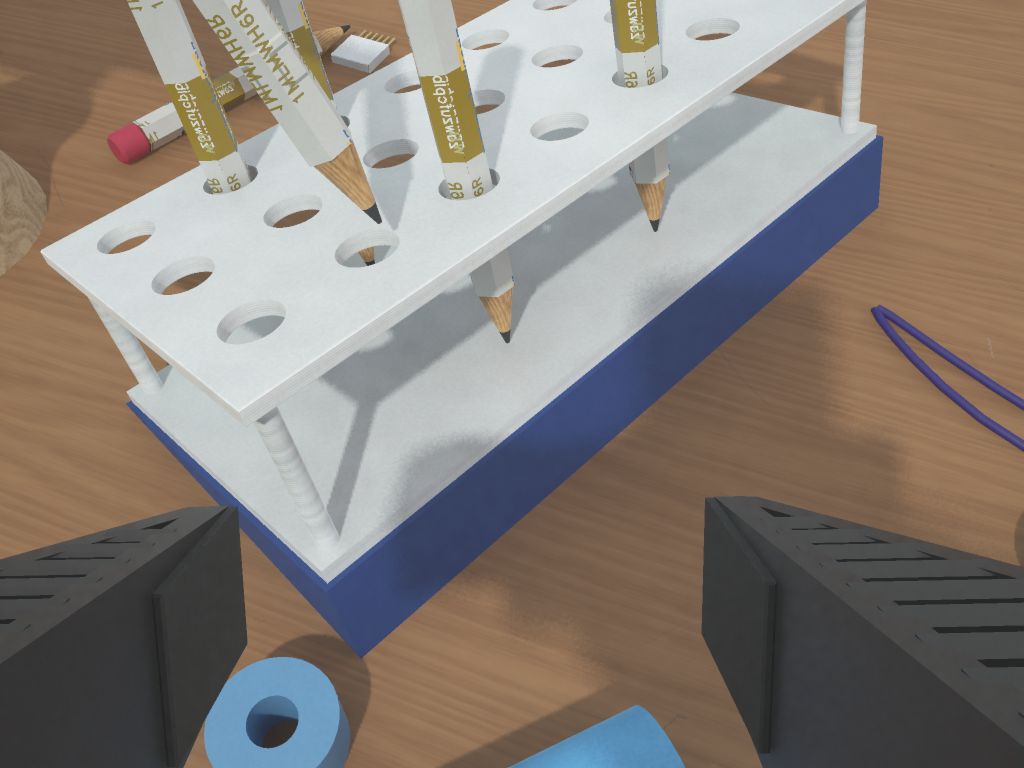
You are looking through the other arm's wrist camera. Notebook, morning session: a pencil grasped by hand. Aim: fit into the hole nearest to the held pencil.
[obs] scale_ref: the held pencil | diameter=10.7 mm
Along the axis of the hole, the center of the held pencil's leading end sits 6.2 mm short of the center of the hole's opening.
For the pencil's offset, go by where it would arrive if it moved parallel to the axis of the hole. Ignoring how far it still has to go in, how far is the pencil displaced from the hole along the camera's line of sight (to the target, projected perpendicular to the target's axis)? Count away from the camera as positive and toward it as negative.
-2.7 mm
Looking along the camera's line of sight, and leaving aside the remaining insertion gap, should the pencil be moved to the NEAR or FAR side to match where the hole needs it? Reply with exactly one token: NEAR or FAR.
FAR
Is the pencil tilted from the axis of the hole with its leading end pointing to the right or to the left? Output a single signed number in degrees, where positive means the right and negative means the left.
15.0
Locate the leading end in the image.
(379, 222)
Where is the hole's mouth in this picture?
(367, 247)
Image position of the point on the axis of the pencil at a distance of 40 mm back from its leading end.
(257, 41)
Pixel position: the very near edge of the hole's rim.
(372, 264)
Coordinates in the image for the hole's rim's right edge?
(399, 237)
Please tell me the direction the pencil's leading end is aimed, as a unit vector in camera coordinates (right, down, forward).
[0.44, 0.67, 0.59]
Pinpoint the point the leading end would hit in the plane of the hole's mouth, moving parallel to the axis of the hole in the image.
(388, 248)
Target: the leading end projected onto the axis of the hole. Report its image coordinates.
(358, 221)
